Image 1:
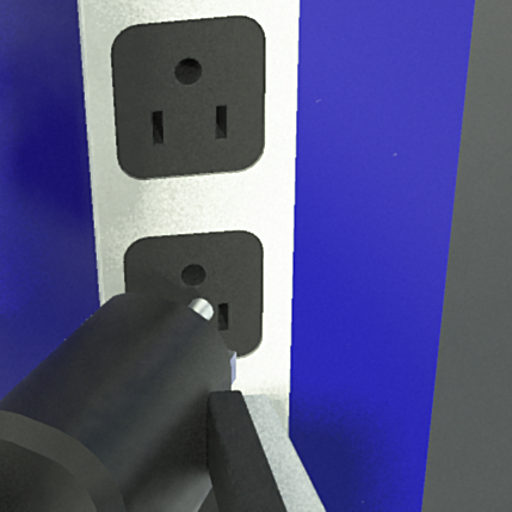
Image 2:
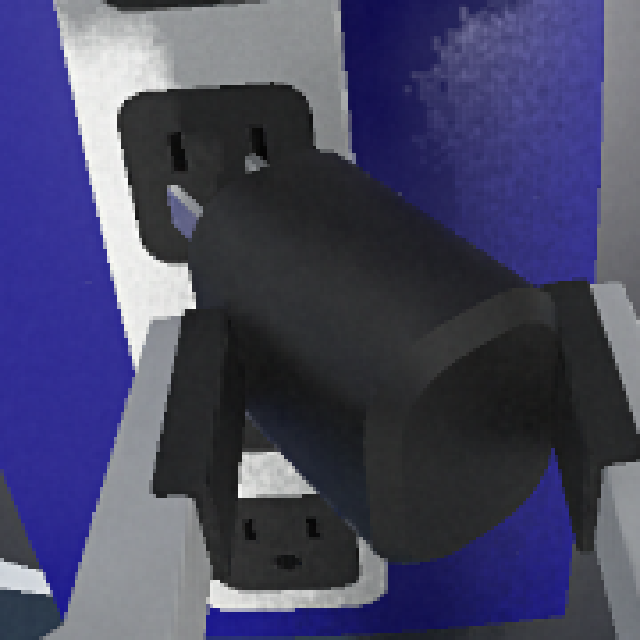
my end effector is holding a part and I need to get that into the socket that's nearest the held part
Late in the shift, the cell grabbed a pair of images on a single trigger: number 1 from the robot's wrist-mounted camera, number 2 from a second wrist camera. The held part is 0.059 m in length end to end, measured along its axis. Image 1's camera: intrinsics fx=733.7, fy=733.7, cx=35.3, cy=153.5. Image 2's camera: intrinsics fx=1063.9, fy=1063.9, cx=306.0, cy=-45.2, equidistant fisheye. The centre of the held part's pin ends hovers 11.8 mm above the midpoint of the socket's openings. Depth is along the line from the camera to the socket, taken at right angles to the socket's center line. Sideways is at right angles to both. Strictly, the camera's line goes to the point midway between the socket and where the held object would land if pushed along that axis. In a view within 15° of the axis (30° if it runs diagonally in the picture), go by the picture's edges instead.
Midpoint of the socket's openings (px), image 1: [194, 299]
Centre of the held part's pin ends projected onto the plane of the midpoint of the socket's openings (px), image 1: [192, 302]

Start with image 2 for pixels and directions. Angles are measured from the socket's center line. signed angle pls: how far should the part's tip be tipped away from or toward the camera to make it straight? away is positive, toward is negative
-9°

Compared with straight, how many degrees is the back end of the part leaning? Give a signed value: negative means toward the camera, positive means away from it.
-9°

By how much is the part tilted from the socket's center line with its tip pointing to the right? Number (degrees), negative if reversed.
-33
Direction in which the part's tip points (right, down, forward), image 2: [-0.54, -0.25, 0.80]
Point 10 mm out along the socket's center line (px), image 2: [216, 214]
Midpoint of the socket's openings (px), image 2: [222, 179]
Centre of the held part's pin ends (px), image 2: [217, 216]
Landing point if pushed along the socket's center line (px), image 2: [224, 175]
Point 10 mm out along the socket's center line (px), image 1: [203, 325]
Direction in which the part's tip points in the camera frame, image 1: [0.57, -0.31, 0.76]
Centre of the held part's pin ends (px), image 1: [203, 333]
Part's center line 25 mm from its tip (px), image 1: [147, 403]
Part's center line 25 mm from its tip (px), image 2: [310, 301]
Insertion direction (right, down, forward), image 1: [0.02, -0.34, 0.94]
